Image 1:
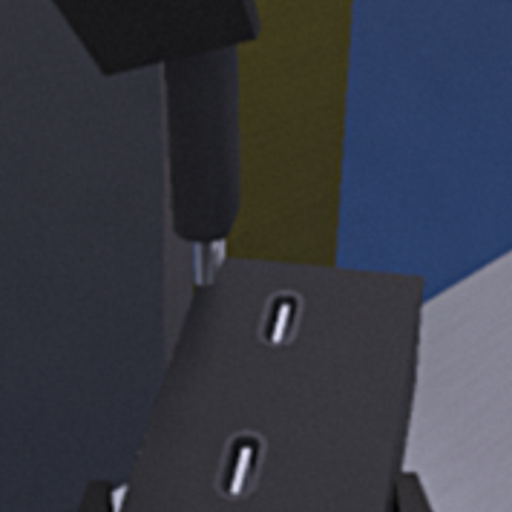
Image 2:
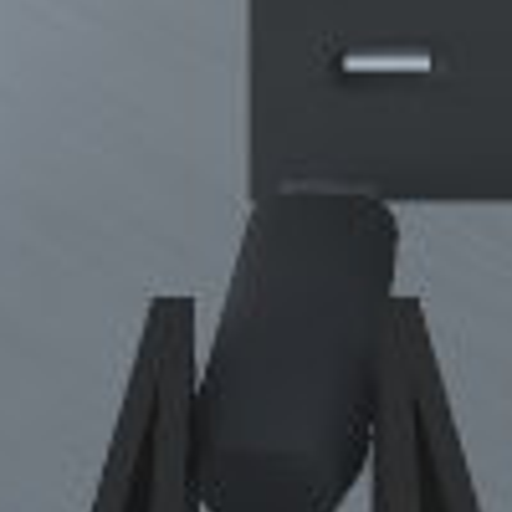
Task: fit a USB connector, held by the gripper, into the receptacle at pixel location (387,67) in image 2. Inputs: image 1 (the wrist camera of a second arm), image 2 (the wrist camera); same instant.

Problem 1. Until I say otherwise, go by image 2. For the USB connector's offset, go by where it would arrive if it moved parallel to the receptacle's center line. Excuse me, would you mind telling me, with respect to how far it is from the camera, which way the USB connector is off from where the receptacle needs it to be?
Too far from the camera
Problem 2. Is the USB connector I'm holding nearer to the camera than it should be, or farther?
It's farther than it should be.
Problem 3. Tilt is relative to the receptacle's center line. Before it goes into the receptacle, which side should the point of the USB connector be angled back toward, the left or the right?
It should be angled back toward the left.
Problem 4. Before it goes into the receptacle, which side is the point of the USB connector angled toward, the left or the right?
It's angled toward the right.
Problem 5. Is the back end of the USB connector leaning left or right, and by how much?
Left, 6°
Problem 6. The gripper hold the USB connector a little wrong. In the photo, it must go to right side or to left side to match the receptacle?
Right side
